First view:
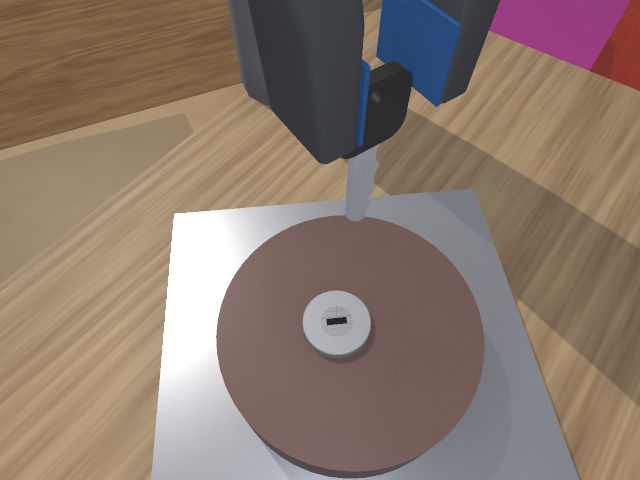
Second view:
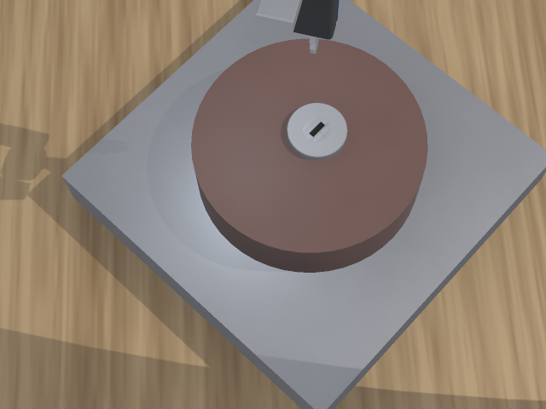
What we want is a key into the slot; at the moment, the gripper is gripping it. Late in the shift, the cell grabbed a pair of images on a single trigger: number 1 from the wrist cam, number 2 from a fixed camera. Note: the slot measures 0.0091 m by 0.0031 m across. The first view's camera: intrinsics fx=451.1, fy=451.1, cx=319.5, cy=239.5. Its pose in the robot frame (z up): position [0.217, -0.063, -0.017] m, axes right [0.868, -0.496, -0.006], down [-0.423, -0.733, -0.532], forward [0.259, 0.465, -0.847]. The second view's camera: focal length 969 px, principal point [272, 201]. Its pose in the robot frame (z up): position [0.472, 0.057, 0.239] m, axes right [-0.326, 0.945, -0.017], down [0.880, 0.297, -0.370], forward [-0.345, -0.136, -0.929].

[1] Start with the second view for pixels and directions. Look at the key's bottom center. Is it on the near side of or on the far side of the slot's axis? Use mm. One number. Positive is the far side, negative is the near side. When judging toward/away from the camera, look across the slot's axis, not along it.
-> -2.7

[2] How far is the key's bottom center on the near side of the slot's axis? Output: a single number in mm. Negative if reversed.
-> 2.7

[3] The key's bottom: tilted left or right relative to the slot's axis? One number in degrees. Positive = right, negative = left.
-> 0

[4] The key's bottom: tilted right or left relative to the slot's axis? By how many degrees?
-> 0°

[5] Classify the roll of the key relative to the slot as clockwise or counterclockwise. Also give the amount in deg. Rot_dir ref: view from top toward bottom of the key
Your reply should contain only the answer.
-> 28° counterclockwise

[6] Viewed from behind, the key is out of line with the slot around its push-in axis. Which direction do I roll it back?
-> Clockwise

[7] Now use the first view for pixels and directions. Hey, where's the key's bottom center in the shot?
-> [358, 216]

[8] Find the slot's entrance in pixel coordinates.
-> [336, 321]

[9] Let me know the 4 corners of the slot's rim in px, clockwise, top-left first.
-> [326, 318], [346, 316], [347, 323], [327, 325]

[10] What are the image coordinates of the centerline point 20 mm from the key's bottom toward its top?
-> [363, 172]

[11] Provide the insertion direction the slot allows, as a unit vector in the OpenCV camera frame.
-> [0.01, 0.53, 0.85]

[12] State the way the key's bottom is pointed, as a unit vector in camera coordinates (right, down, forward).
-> [0.01, 0.53, 0.85]

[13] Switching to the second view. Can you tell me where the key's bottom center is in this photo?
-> [313, 50]

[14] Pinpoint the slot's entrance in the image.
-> [317, 129]

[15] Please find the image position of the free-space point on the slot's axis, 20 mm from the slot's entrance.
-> [318, 111]

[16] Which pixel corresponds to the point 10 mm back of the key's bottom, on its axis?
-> [314, 38]

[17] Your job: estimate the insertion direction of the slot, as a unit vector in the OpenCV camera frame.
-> [0.02, 0.37, 0.93]

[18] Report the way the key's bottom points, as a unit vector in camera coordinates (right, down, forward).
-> [0.02, 0.37, 0.93]

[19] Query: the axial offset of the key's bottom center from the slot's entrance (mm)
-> 82.4

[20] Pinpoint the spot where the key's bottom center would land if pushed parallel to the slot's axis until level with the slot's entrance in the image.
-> [310, 133]

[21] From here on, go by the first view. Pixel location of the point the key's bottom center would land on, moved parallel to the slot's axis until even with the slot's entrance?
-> [346, 322]

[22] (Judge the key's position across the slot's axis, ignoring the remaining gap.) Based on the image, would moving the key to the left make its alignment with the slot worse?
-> No
